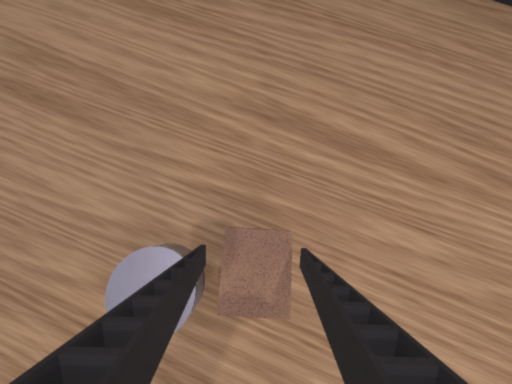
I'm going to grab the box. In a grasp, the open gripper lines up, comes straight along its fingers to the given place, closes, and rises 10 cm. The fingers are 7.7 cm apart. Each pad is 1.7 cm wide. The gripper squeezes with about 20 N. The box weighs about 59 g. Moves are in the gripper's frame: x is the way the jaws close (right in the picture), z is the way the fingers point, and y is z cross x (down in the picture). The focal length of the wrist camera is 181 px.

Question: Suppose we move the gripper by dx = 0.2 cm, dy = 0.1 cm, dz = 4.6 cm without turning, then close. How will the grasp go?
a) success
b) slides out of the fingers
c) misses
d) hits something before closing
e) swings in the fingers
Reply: a

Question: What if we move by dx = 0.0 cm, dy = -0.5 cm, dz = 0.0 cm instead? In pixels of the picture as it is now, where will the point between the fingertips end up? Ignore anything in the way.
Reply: (253, 250)

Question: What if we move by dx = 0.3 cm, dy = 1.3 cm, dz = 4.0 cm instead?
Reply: (255, 247)

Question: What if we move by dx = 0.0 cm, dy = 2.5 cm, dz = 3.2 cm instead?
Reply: (252, 263)

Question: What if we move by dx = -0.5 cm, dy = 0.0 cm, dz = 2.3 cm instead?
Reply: (248, 243)

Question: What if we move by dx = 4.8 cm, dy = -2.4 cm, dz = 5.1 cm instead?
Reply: (299, 212)

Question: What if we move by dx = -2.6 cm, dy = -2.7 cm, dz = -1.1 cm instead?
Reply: (219, 228)

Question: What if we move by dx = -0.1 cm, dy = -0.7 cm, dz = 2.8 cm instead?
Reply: (253, 234)
